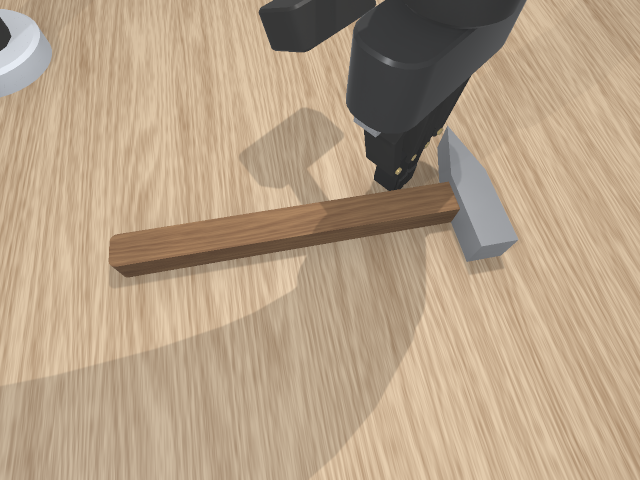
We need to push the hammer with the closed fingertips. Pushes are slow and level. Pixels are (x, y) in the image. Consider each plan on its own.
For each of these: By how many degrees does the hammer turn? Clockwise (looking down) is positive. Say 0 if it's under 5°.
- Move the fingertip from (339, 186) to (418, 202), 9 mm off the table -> -23
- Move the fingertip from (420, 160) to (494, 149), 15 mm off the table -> 39
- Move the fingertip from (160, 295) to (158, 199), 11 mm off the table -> 17
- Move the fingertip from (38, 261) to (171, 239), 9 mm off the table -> 0
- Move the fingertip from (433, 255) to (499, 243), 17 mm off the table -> -28
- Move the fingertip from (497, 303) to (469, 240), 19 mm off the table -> 0
